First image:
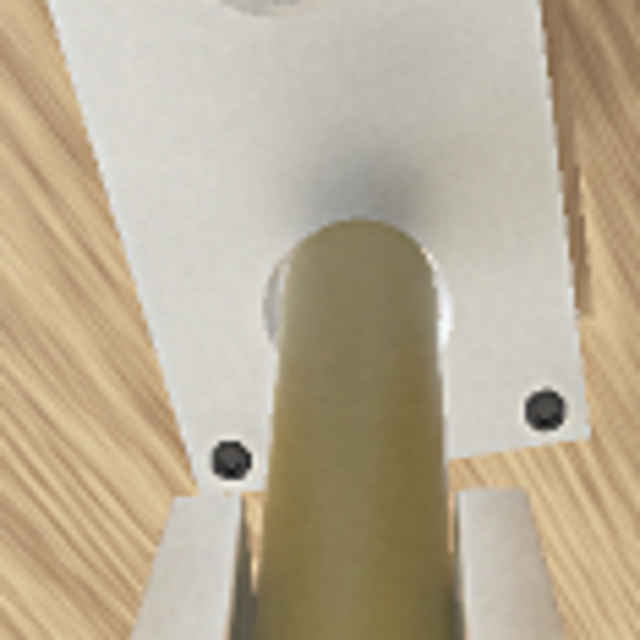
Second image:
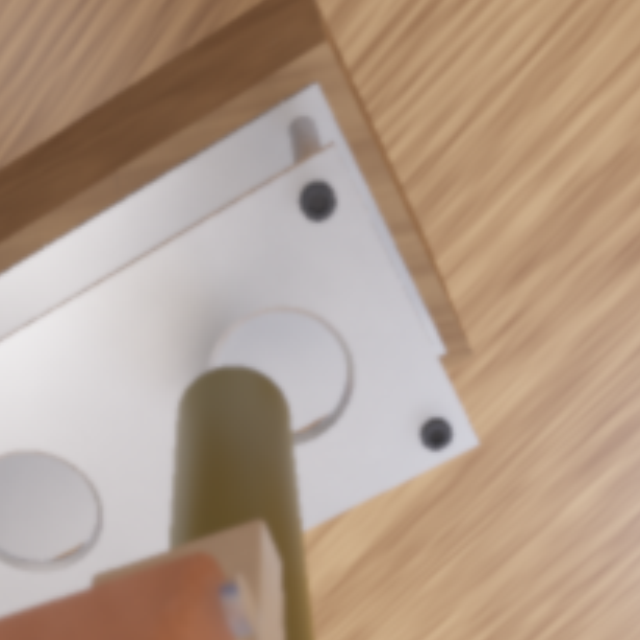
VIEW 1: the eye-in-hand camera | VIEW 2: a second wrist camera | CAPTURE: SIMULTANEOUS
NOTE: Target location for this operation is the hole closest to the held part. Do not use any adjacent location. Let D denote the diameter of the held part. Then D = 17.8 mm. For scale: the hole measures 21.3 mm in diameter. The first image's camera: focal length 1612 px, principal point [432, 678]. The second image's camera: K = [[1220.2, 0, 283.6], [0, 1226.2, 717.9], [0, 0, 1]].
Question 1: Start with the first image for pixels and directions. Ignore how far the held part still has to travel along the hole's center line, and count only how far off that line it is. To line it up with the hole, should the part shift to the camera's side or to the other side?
the other side
